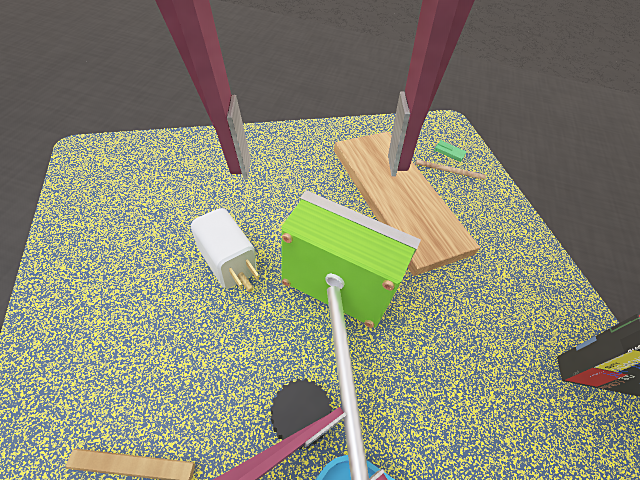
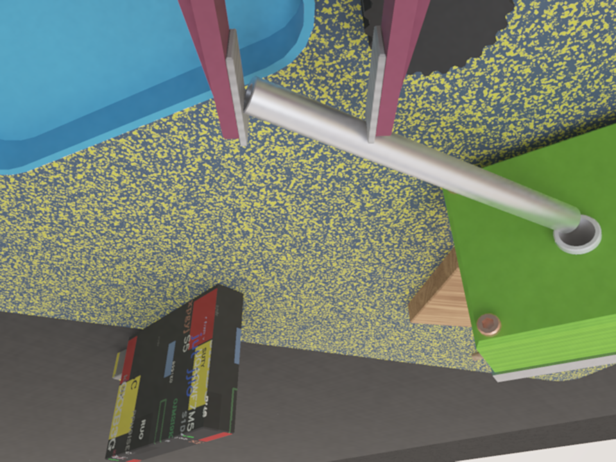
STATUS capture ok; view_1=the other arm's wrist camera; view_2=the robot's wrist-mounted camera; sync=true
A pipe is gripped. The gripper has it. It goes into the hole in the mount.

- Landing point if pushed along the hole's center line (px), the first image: x=334, y=286
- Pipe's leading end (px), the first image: x=333, y=289
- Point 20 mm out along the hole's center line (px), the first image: x=319, y=308

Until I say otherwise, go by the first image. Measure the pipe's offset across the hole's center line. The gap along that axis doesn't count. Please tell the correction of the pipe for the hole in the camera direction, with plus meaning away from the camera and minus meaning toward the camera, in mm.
-3.2 mm

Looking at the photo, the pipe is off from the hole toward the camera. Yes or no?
No
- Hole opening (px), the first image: x=333, y=282
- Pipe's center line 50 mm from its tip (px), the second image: x=435, y=167
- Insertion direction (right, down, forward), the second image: [0.49, 0.49, 0.72]
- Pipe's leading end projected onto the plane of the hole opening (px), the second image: x=568, y=223
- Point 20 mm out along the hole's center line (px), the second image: x=568, y=195
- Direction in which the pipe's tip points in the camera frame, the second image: [0.89, 0.26, 0.38]
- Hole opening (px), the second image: x=576, y=231

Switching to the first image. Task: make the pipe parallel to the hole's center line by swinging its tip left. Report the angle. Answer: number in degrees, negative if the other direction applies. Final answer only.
-33

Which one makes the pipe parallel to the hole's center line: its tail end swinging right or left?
Left
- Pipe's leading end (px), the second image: x=567, y=219
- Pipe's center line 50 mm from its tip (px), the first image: x=344, y=370

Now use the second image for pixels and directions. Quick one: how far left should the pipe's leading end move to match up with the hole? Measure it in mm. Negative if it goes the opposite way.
-1.5

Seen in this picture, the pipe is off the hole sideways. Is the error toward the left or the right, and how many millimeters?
Toward the left, 1.5 mm

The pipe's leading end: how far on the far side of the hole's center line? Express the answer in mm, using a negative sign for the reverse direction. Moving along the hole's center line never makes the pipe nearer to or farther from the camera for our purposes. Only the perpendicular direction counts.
+3.3
